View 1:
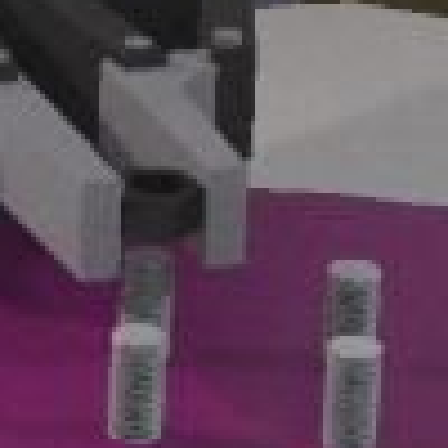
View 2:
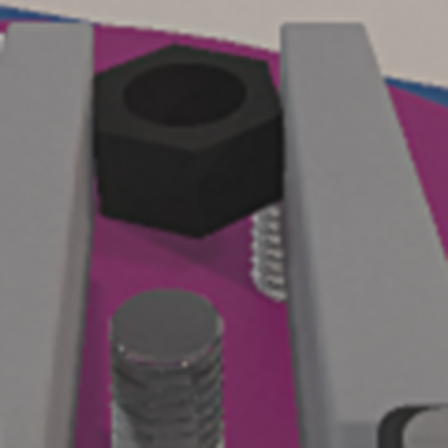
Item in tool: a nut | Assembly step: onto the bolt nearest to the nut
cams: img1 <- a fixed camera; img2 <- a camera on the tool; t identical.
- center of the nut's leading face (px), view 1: (153, 226)
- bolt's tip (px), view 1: (148, 256)
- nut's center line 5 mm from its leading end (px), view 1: (155, 194)
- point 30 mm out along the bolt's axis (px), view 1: (157, 67)
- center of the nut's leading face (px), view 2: (187, 180)
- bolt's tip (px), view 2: (165, 322)
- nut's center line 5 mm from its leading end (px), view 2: (185, 116)
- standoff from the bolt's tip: 7.2 mm
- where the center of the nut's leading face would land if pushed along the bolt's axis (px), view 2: (188, 270)
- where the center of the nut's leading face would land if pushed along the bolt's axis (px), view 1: (150, 271)
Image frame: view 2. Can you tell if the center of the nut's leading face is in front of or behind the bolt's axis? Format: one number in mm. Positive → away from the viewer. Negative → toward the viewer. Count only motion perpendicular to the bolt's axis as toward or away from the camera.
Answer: 5.6
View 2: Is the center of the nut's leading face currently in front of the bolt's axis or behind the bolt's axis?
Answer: behind
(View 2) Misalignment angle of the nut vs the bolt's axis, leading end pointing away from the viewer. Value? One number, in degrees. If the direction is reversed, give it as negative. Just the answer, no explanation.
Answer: 0
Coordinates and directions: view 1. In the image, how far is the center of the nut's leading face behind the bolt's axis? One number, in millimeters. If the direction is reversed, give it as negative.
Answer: -5.8
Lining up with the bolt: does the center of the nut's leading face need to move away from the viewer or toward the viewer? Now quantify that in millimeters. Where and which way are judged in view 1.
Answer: 5.8 mm away
